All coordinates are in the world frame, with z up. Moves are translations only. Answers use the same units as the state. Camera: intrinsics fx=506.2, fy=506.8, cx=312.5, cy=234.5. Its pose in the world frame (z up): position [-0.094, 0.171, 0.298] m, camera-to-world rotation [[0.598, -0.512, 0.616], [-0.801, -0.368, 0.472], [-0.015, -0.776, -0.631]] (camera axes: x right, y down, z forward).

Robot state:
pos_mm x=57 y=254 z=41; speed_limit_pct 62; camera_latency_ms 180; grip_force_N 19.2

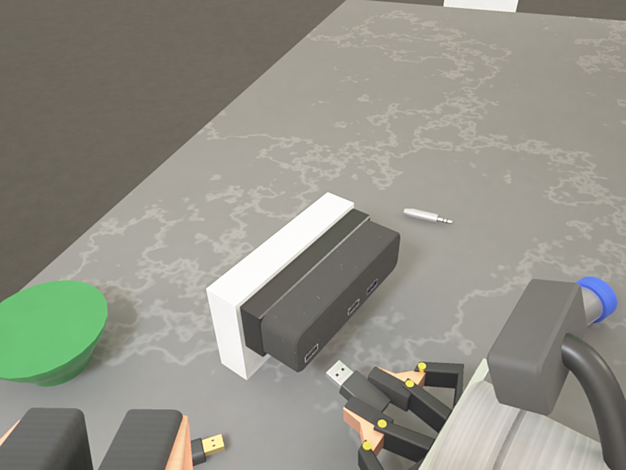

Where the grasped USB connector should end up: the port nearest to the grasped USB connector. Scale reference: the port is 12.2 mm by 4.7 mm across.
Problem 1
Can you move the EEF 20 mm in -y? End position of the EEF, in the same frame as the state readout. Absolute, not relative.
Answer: x=57 y=234 z=41
